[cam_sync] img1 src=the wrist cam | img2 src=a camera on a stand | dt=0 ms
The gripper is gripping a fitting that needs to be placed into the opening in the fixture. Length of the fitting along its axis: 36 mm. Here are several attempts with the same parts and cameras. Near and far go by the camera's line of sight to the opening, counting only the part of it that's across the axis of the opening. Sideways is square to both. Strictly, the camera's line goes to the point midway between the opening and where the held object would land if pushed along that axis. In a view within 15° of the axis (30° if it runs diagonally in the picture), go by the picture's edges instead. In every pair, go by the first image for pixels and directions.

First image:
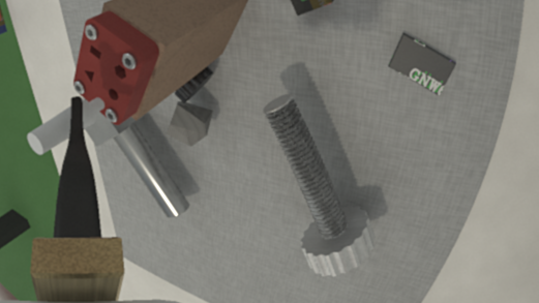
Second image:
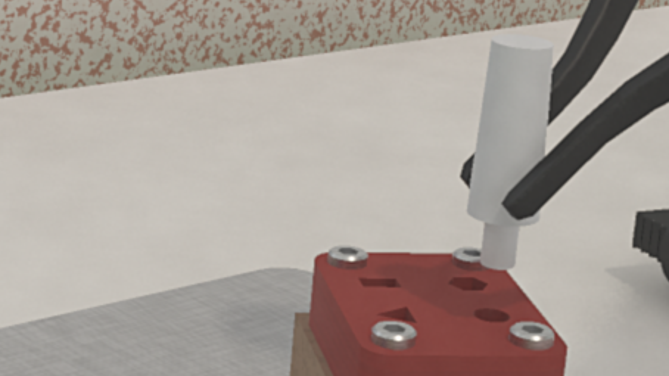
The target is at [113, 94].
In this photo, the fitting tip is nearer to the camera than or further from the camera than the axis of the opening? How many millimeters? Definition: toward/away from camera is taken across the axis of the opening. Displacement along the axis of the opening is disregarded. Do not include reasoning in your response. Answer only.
0.0 mm

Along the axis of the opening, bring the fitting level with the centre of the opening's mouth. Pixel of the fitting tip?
[113, 94]

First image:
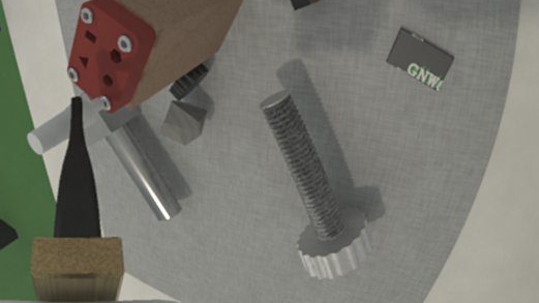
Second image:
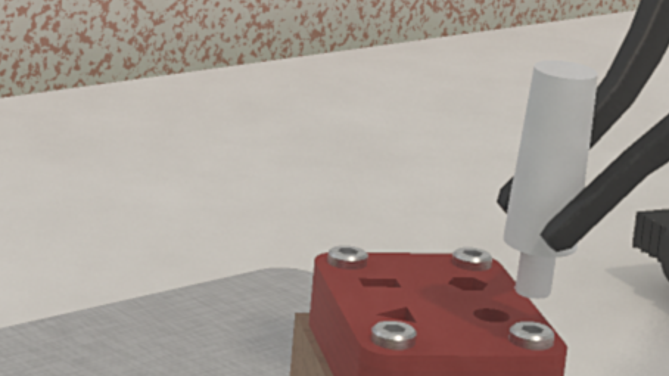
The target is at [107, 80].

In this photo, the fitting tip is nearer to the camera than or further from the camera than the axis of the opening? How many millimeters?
Further, 4.0 mm

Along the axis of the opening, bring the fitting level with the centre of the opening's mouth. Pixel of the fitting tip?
[110, 97]

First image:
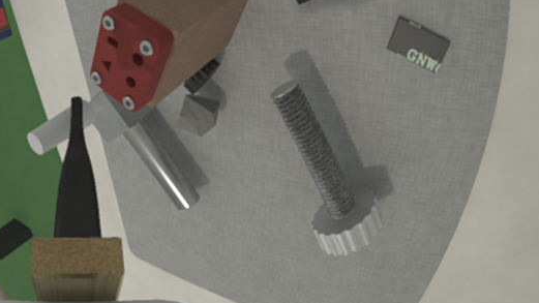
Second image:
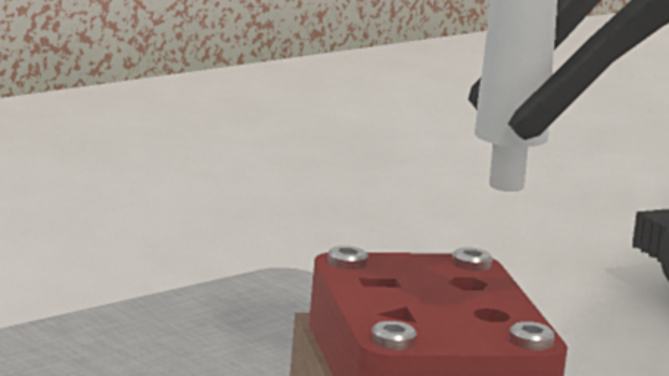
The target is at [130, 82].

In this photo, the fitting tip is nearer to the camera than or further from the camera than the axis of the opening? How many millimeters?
Further, 0.1 mm

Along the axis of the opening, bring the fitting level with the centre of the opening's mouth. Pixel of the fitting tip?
[130, 82]
